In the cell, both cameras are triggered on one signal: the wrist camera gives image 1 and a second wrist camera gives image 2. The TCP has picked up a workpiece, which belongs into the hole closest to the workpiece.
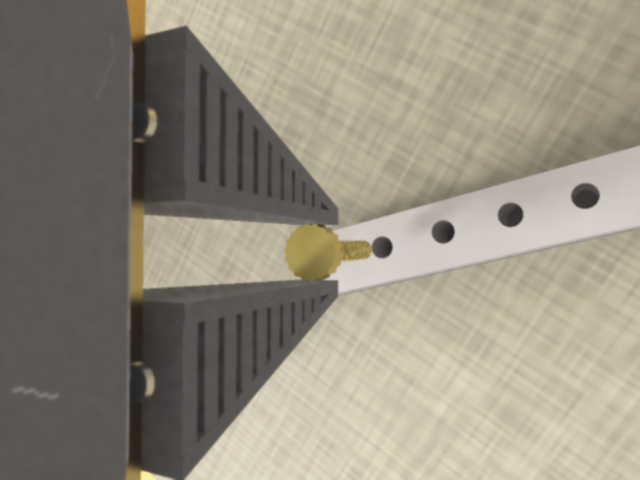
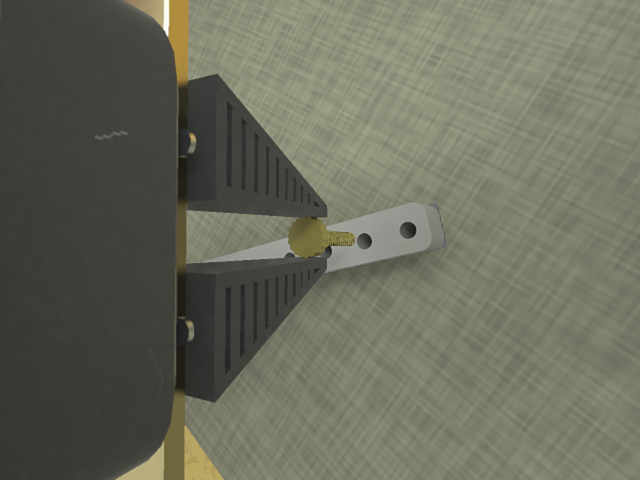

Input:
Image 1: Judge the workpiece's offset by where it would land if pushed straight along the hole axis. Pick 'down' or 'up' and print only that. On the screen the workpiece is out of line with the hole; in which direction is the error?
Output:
down
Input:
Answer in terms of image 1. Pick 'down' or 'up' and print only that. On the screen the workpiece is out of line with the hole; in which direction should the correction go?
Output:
up
